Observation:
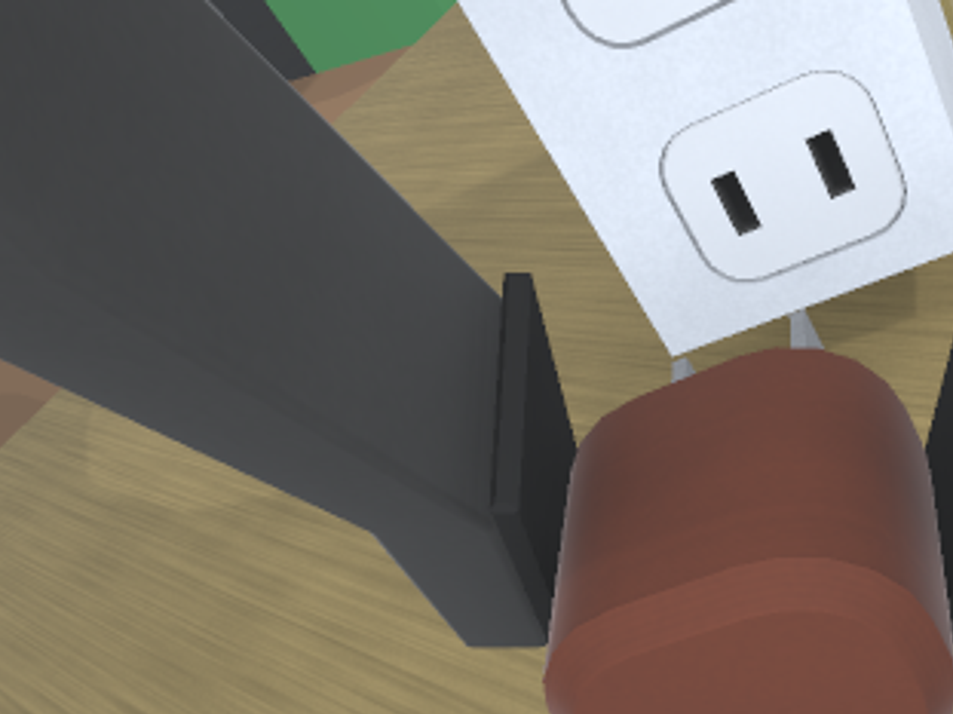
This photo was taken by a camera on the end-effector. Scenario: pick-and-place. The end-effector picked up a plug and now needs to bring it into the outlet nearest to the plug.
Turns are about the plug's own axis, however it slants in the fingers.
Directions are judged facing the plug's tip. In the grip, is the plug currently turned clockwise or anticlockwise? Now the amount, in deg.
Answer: 25° clockwise
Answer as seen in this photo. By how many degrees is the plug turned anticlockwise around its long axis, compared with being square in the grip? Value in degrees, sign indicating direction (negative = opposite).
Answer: +25
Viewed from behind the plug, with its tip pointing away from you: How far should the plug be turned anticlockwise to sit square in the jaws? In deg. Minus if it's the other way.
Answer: -25
